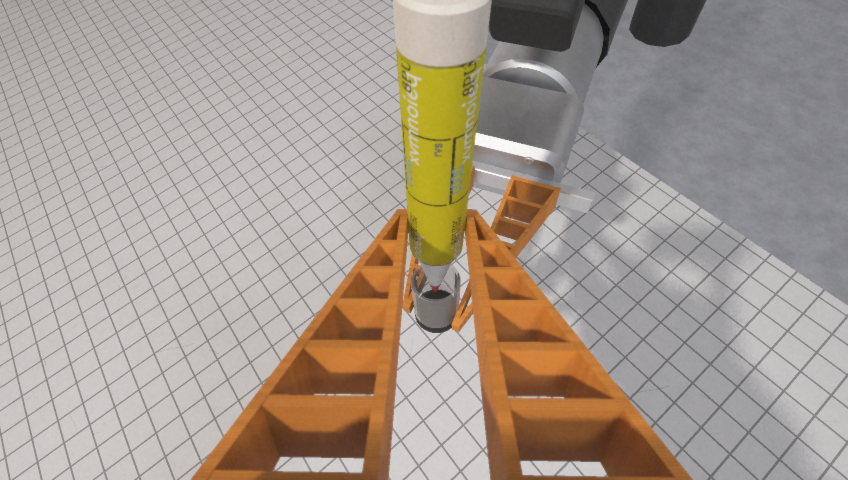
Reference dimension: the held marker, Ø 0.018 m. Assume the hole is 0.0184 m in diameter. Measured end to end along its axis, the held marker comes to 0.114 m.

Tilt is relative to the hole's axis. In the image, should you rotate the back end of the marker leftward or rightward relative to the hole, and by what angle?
Leftward, 2°

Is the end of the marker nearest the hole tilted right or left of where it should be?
left

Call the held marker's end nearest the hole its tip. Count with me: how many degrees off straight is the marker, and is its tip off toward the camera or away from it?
2 degrees, away from the camera.

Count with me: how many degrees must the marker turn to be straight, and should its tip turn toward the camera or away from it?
2 degrees, toward the camera.

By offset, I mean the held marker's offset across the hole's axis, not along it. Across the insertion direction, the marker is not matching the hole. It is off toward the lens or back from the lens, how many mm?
Toward the lens, 7.1 mm.

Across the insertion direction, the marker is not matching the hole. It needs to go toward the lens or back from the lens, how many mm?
Back from the lens, 7.1 mm.
